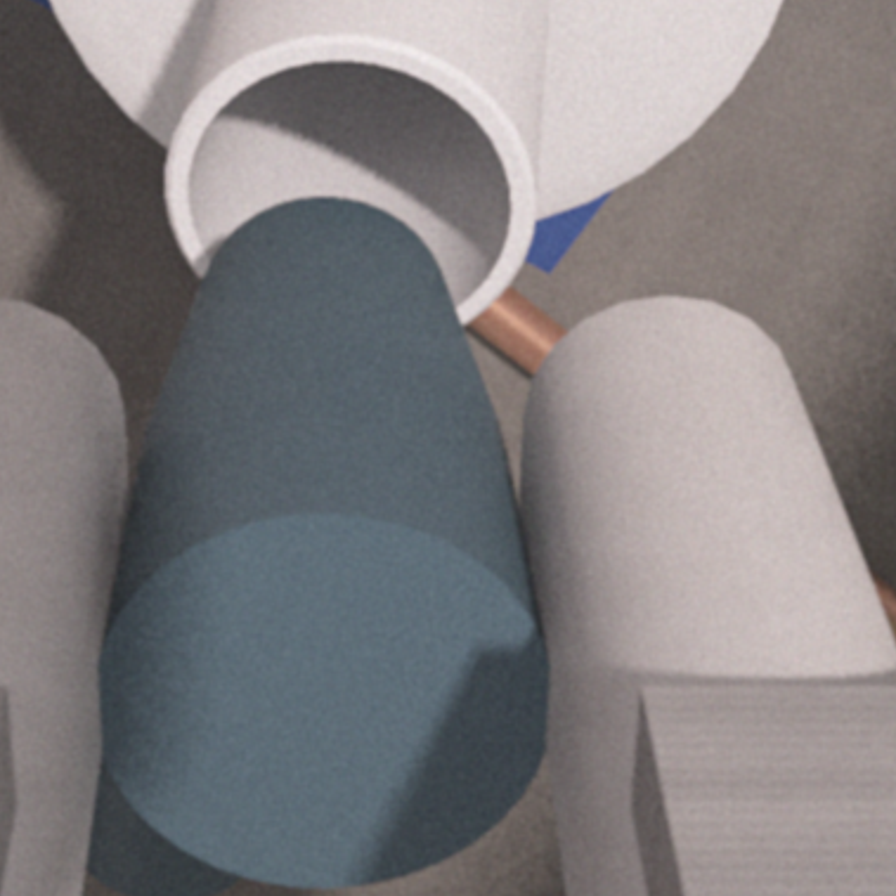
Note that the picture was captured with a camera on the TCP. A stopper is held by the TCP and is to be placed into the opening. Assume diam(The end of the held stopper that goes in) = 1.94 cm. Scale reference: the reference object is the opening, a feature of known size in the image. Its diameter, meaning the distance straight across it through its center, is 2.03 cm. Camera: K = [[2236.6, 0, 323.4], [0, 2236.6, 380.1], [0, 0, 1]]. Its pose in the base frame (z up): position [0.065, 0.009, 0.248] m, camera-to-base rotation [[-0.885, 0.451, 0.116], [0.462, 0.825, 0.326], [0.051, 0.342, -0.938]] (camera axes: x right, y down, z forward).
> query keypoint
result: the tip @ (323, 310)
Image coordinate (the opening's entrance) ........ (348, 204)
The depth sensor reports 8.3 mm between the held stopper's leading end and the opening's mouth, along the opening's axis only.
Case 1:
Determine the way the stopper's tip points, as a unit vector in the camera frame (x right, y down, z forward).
[0.00, -0.47, 0.88]
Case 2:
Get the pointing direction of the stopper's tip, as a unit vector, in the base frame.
[-0.11, -0.10, -0.99]
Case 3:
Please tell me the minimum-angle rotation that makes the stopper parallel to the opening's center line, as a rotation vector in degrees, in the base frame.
[-5, 9, 0]
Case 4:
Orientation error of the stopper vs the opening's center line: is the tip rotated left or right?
left
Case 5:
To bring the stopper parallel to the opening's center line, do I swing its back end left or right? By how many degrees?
left, 5 degrees
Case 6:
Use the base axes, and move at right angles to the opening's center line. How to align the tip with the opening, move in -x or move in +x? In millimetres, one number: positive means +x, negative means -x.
-1.5
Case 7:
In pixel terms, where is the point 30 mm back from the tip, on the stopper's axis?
(323, 589)
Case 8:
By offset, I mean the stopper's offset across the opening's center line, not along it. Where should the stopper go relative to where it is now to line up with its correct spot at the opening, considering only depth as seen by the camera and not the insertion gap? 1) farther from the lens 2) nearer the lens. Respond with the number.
2
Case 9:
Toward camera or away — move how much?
2.4 mm toward the camera.
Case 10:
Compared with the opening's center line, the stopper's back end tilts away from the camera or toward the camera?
toward
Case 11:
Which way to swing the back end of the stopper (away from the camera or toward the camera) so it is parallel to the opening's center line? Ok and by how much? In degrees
away, 9 degrees
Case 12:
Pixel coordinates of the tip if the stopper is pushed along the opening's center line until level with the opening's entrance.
(338, 235)
